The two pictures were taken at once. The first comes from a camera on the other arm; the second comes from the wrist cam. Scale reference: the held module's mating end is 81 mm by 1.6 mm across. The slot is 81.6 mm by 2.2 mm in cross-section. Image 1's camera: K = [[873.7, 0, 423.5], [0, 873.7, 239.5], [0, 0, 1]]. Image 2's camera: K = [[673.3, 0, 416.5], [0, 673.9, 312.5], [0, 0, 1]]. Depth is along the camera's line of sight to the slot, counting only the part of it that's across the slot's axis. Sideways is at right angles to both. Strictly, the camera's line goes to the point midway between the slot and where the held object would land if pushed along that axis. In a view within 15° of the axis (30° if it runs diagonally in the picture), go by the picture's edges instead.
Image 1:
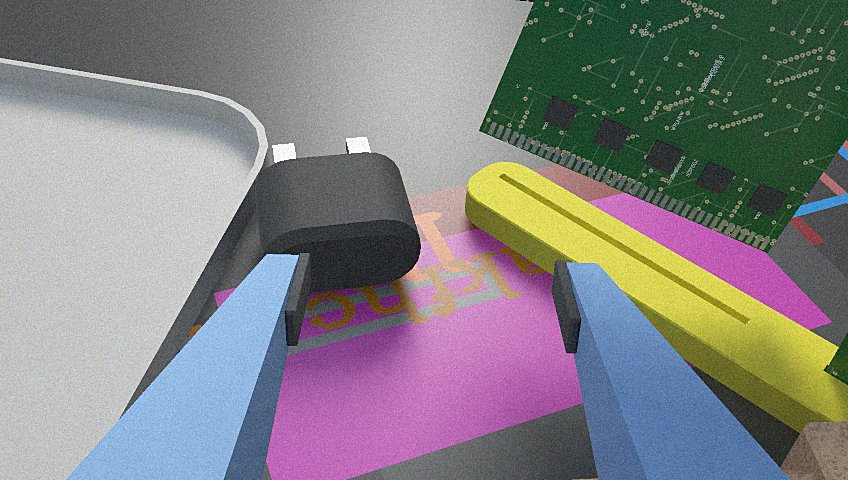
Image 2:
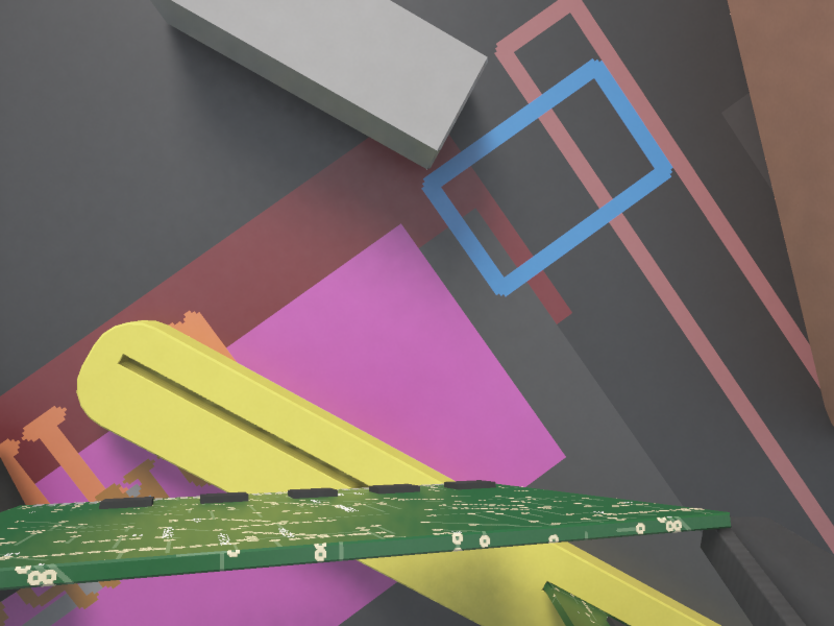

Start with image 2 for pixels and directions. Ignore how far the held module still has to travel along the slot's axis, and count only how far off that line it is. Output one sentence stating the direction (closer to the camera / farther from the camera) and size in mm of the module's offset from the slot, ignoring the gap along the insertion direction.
The module is 3.3 mm farther from the camera.

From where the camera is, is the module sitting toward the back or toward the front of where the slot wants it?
back

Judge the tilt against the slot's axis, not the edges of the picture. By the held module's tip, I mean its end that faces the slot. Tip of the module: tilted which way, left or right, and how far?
8° to the left

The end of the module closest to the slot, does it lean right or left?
It leans left.

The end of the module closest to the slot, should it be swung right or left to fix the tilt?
It should be swung right.

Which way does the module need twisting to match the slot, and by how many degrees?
Clockwise, 29°

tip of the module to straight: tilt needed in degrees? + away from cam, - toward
-17°

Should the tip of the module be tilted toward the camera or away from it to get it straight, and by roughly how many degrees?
Toward the camera, 17°
